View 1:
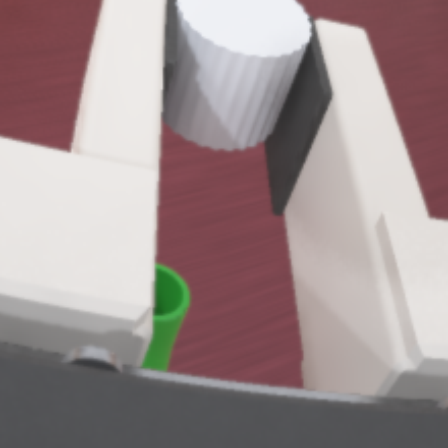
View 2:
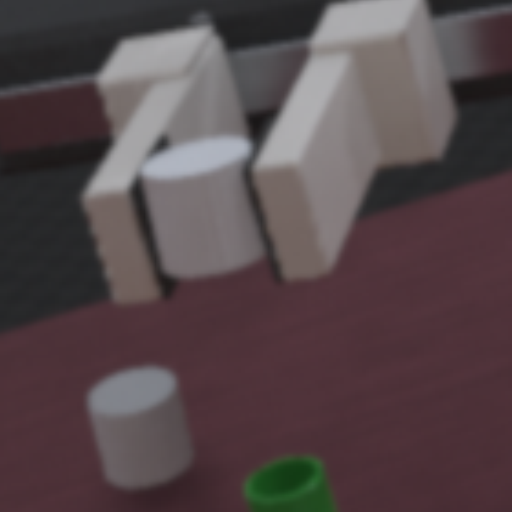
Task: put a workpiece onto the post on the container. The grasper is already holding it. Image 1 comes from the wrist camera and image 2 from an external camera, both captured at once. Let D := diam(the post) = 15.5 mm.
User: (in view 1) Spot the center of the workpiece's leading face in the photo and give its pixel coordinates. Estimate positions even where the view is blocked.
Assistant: (214, 104)
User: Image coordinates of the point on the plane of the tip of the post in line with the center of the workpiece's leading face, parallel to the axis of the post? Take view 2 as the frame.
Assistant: (284, 477)
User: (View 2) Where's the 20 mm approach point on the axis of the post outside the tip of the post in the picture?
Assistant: (255, 383)
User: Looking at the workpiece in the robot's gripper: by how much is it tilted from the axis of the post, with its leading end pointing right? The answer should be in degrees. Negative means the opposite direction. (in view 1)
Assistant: 0.2
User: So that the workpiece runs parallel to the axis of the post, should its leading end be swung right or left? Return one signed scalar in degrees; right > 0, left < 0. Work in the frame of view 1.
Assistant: -0.2
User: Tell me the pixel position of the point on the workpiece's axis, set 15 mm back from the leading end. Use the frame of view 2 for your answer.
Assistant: (200, 177)
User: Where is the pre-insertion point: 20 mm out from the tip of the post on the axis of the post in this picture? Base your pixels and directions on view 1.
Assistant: (176, 220)
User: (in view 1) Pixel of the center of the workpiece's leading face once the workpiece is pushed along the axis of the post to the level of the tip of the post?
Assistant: (150, 290)
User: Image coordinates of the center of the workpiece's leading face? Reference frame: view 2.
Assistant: (218, 254)
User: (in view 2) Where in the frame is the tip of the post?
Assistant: (283, 478)
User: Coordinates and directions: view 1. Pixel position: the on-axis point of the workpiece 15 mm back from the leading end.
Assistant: (238, 32)
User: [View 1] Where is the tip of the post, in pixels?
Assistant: (151, 290)
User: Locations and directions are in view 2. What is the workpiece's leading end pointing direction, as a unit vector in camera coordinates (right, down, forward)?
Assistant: [0.21, 0.96, 0.17]
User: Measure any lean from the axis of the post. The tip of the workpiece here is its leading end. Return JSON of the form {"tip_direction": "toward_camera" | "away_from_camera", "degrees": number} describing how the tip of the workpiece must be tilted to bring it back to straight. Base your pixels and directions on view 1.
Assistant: {"tip_direction": "toward_camera", "degrees": 5.7}
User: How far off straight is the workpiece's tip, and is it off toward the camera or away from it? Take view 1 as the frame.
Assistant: 5.7°, away from the camera
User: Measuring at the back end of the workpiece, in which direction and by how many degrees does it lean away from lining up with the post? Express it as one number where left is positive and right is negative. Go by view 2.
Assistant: -3.3°
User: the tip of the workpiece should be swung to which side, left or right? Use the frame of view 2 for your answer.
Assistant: right
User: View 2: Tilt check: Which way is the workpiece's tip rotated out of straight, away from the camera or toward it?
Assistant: The tip is rotated 4.6° toward the camera.
